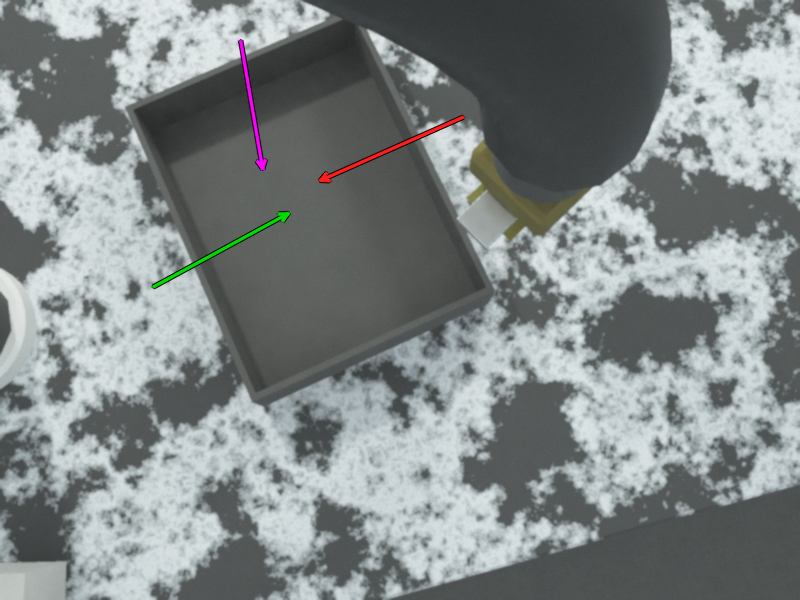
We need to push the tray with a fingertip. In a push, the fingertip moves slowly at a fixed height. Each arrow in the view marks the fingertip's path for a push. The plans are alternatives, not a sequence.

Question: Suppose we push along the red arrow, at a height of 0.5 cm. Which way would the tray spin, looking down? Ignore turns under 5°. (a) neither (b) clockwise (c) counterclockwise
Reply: c

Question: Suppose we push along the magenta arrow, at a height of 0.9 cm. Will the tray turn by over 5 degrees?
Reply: Yes.
